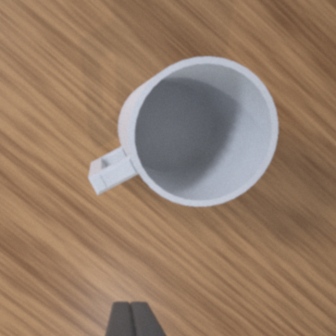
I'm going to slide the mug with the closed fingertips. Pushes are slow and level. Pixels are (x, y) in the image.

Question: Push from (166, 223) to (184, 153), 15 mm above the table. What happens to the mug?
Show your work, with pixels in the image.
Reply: In the image, it goes mostly up.
The center of mass is at (170, 133). Projected to the push's height, it's at (162, 131).
The push's line passes right of the center of mass.
Pushing up, right of the center of mass, turns it counterclockwise.
Answer: It slides, and turns counterclockwise by about 15° (seen from above).
